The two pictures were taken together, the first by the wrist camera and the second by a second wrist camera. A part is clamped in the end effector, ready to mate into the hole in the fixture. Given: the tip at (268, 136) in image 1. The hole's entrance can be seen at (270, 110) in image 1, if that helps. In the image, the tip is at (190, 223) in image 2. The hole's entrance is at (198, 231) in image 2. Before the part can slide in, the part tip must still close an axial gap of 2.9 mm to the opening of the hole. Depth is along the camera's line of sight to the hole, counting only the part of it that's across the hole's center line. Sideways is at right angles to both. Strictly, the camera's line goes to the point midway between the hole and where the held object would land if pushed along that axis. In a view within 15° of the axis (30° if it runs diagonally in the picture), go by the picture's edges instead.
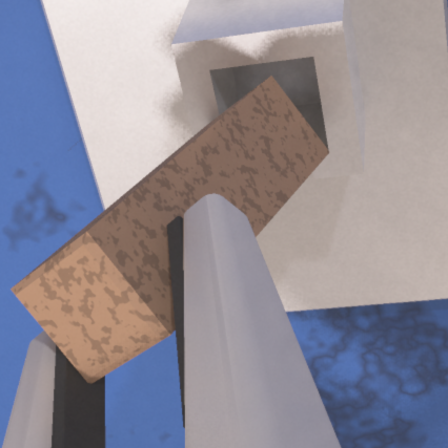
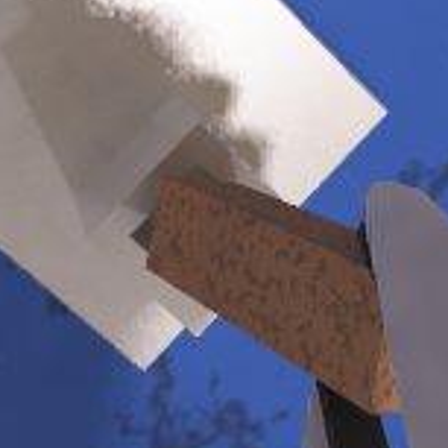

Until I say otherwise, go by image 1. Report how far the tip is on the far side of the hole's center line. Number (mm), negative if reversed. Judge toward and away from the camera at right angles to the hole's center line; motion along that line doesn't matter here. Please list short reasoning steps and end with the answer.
Image 1: tip at (268, 136), hole at (270, 110)
Image 2: tip at (190, 223), hole at (198, 231)
Let g be the gap along the axis, d the offset away from image 1's camera, and s the offset to the right in image 1
s ≈ 0.6 mm
In image 1 it looks 4.3 mm out along the axis: 0.46 g + 0.89 d = 4.3
In image 2 it looks -1.8 mm out along the axis: 0.41 g - 0.91 d - 0.07 s = -1.8
Solving: g = 3.0 mm, d = 3.3 mm
Final answer: 3.3

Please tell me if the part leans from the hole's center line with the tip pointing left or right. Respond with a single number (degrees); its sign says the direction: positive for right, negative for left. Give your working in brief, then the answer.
Tip at (268, 136)
50 mm back along its center line: (130, 270)
If it were straight, that would be at (234, 317)
The difference has a component of 111.3 px left
At about 7.67 px/mm, that's 111.3 / 7.67 = 14.5 mm
Its back end leans asin(14.5 / 50) = 17° that way, so its tip points right
Final answer: 17

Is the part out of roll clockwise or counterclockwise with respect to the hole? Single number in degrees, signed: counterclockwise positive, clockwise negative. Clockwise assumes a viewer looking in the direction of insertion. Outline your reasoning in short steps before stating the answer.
Across its tip, its midline runs from (243, 103) to (293, 169)
Matched to the hole, that would run from (263, 97) to (274, 174)
So it's rolled about 32° counterclockwise
Final answer: 32

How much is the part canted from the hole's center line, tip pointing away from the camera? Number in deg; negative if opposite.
3
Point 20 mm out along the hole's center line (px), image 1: (258, 169)
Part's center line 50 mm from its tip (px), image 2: (372, 316)
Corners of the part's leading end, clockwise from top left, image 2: (163, 180), (231, 186), (217, 264), (148, 261)
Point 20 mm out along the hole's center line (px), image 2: (225, 276)
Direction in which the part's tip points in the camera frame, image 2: [-0.49, -0.03, 0.87]
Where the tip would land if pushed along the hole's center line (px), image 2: (187, 217)
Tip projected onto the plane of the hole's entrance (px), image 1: (270, 128)
